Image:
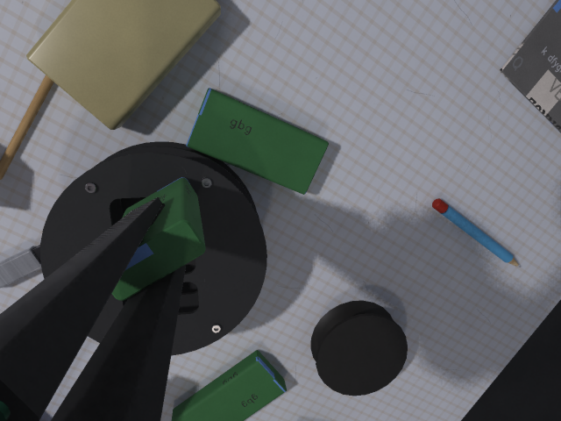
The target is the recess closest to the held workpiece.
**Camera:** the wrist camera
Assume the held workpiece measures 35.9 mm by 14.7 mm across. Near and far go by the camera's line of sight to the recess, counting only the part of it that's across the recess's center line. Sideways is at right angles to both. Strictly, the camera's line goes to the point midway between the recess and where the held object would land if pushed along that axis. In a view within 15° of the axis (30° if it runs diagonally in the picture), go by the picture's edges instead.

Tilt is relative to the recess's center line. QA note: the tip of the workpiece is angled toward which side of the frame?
Left

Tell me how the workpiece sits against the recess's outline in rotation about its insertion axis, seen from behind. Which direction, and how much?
Counterclockwise, 27 degrees

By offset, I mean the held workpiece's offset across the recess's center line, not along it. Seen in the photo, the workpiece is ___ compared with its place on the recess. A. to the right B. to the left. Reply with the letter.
A

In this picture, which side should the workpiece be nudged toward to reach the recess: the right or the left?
It should be nudged toward the left.

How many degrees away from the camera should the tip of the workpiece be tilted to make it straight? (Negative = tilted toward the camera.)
-3°

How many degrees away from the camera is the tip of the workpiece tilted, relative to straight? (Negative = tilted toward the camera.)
3°

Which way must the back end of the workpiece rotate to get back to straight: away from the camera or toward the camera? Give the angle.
Away from the camera, 3°

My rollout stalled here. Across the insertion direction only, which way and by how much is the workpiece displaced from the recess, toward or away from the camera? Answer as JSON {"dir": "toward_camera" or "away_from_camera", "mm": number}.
{"dir": "toward_camera", "mm": 8.3}
